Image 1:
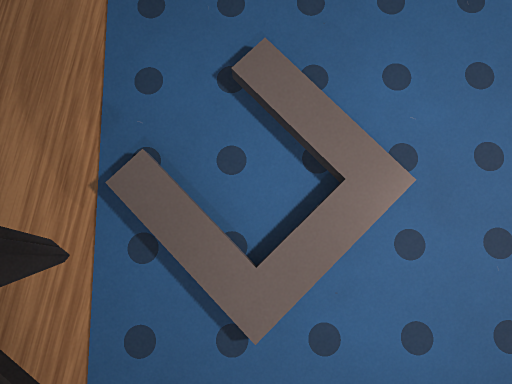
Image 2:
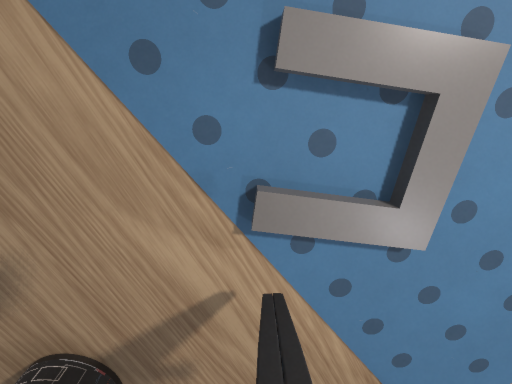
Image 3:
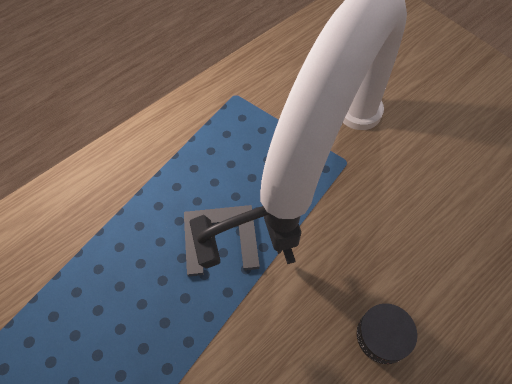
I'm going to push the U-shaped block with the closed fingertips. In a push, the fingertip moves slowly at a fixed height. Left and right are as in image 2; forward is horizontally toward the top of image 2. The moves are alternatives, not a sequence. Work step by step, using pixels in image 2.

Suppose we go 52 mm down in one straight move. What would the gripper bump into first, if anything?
Path of the gripper's tip: (272, 295) to (267, 248)
Height above the table: 30 mm to -22 mm
After 31 mm, a finger hits the table at (275, 266).
Answer: The table

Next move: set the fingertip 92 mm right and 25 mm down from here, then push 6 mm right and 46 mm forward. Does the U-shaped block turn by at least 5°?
Center of mass: (378, 148)
Path: (398, 268) to (421, 208)
Looking along the push, its line passes 40 mm right of the center of mass.
Pushing on the right turns it counterclockwise.
Answer: Yes.

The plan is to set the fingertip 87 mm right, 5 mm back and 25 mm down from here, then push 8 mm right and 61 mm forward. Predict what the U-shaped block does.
Center of mass: (378, 148)
Path: (390, 274) to (420, 194)
Looking along the push, its line passes 36 mm right of the center of mass.
Pushing on the right turns it counterclockwise.
Answer: It slides, and turns counterclockwise by about 15° (seen from above).

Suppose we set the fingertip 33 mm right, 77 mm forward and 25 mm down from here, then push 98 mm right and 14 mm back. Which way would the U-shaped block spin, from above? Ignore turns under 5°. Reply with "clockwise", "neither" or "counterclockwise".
Center of mass: (378, 148)
Path: (327, 163) to (480, 183)
Looking along the push, its line passes 13 mm right of the center of mass.
Pushing on the right turns it counterclockwise.
Answer: counterclockwise

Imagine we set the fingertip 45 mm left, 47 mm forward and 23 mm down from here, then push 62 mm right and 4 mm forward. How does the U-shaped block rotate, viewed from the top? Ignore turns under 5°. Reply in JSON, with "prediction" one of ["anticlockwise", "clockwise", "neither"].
Center of mass: (378, 148)
Path: (199, 209) to (298, 203)
Looking along the push, its line passes 32 mm right of the center of mass.
Pushing on the right turns it counterclockwise.
Answer: {"prediction": "anticlockwise"}
